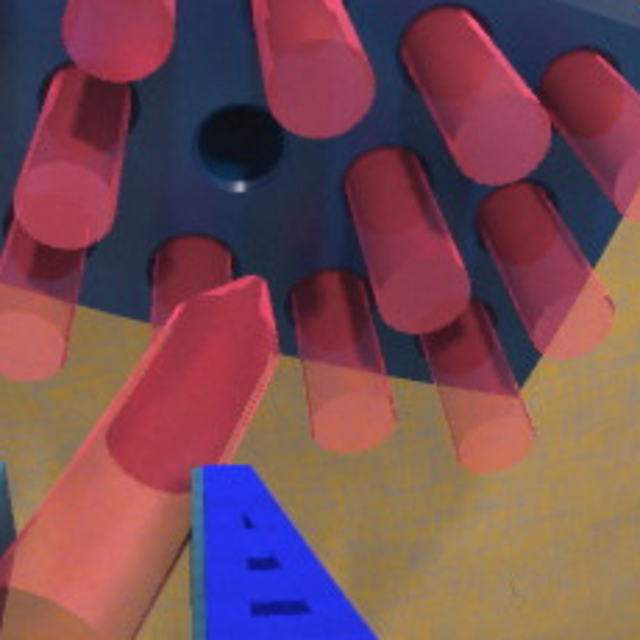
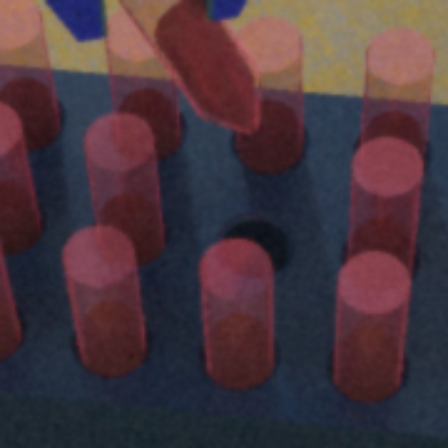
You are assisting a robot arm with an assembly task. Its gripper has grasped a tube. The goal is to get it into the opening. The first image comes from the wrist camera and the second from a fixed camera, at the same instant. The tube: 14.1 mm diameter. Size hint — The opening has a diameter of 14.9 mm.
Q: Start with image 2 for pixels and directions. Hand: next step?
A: Tilt the tube's back end 20° right and 3° away from the camera, pivoting on its tip. Move the tube 0.8 mm towards the camera. Then push it straight in.
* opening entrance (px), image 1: (241, 148)
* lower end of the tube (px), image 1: (254, 285)
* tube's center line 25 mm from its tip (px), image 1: (187, 405)
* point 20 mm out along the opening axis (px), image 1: (247, 209)
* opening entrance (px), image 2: (255, 245)
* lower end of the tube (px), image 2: (251, 126)
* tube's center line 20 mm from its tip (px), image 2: (212, 68)
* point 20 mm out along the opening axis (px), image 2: (253, 191)
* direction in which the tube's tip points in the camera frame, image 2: [0.36, 0.30, 0.88]
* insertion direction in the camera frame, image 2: [0.02, 0.37, 0.93]
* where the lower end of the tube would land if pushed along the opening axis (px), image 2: (254, 242)
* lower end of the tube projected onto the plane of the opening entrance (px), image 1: (241, 144)

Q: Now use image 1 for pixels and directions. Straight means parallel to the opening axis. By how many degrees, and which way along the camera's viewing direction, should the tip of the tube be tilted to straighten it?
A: 3° toward the camera

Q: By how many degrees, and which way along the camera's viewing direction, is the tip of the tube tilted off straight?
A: 3° away from the camera

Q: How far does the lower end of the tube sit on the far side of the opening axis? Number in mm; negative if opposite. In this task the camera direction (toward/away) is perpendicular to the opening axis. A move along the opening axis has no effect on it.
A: -0.8
